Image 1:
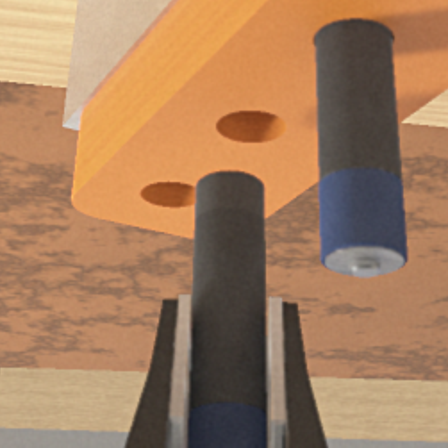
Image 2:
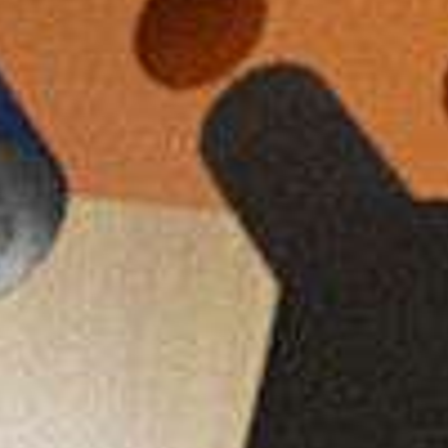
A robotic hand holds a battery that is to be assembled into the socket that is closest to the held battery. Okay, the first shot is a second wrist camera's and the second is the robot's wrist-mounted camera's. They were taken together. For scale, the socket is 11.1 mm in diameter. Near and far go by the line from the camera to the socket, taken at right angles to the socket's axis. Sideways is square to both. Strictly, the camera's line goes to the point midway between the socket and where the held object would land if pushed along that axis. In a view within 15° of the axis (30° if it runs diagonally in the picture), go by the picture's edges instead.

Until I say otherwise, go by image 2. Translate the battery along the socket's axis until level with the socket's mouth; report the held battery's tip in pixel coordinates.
(208, 58)

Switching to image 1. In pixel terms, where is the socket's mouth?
(251, 127)

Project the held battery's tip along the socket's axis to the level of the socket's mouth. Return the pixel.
(231, 127)

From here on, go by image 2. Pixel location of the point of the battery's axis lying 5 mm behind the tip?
(292, 162)

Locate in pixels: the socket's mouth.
(201, 24)

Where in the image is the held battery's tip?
(265, 124)

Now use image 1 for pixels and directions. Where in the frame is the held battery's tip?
(230, 185)

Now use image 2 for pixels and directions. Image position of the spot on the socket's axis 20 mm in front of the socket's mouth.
(327, 166)

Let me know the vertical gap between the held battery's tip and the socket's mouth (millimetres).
9.8 mm

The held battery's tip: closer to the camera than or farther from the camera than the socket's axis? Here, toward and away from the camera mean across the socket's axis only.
farther

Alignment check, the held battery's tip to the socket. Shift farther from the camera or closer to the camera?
closer

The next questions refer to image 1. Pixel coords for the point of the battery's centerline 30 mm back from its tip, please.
(228, 385)
